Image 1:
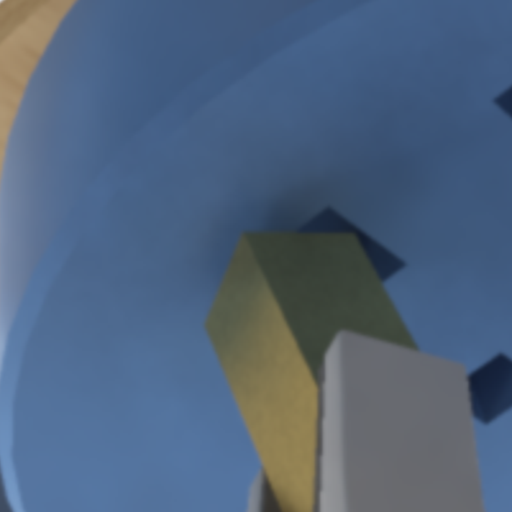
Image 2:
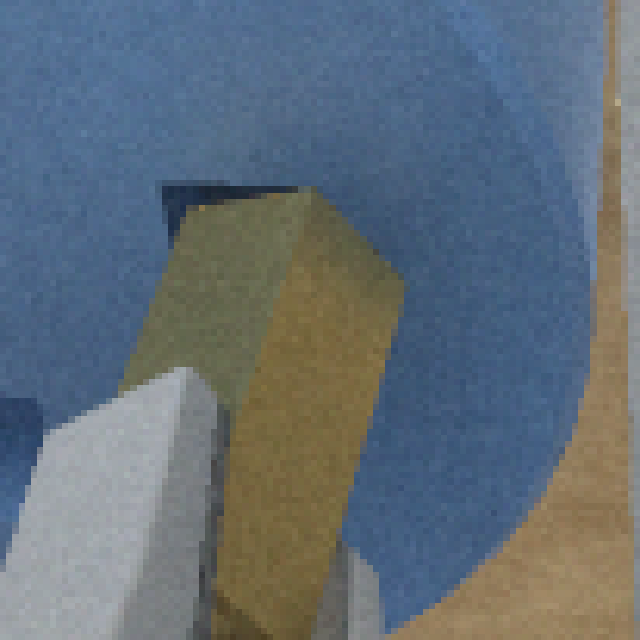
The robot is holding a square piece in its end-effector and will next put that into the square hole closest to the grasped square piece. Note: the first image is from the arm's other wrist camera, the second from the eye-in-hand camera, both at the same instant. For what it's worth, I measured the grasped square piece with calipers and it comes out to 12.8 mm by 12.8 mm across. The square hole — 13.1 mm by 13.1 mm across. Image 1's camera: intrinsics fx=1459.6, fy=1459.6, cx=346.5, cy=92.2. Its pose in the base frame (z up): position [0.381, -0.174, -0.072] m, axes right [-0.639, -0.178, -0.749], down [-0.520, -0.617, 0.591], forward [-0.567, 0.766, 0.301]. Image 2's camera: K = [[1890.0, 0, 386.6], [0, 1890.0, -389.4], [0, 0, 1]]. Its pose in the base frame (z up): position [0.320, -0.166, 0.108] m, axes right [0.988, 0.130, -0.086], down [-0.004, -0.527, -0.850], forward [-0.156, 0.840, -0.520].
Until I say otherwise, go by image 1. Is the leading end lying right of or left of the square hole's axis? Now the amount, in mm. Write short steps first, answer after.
Leading end at (276, 274), square hole at (322, 270)
Gap along the axis ≈ 1.5 mm
Pushed straight in, it lands at (274, 263)
Its miss has a component of 45.4 px left
Scale that way ≈ 9.57 px/mm
Offset = 45.4 / 9.57 = 4.7 mm
=> 4.7 mm left
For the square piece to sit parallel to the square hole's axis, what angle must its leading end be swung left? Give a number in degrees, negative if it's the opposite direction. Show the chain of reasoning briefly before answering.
Leading end at (276, 274)
10 mm back along its center line: (310, 344)
If it were straight, that would be at (291, 347)
The difference has a component of 19.8 px right
At about 10.22 px/mm, that's 19.8 / 10.22 = 1.9 mm
Its back end leans asin(1.9 / 10) = 11° that way, so its leading end points left
=> -11
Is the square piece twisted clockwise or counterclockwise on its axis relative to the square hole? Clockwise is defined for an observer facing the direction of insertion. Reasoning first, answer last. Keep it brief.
Across its leading end, its midline runs from (227, 274) to (324, 274)
Matched to the square hole, that would run from (241, 254) to (310, 293)
So it's rolled about 28° counterclockwise
=> Counterclockwise
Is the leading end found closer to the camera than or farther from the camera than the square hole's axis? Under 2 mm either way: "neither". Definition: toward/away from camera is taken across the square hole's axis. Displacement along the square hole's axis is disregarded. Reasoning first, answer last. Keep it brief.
Image 1: leading end at (276, 274), square hole at (322, 270)
Image 2: leading end at (299, 238), square hole at (248, 241)
Let g be the gap along the axis, d the offset away from image 1's camera, and s the offset to the right in image 1
s ≈ -4.7 mm
In image 1 it looks -0.7 mm out along the axis: 0.72 g + 0.69 d + 0.01 s = -0.7
In image 2 it looks 3.9 mm across the axis (right is positive): -0.96 d - 0.29 s = 3.9
Solving: g = 1.6 mm, d = -2.6 mm
=> Closer
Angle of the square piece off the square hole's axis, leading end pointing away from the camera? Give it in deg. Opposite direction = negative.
-3
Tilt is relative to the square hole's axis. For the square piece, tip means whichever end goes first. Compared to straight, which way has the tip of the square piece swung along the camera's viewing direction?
Toward the camera
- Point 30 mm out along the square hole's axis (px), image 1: (377, 508)
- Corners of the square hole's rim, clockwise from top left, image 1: (235, 277), (328, 205), (407, 264), (316, 330)
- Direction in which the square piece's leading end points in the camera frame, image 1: [-0.37, -0.60, 0.71]
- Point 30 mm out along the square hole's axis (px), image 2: (161, 605)
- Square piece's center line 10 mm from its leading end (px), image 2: (260, 356)
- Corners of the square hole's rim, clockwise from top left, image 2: (157, 181), (320, 188), (336, 300), (180, 291)
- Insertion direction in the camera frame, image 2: [0.13, -0.53, 0.84]
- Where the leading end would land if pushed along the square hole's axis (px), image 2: (303, 222)
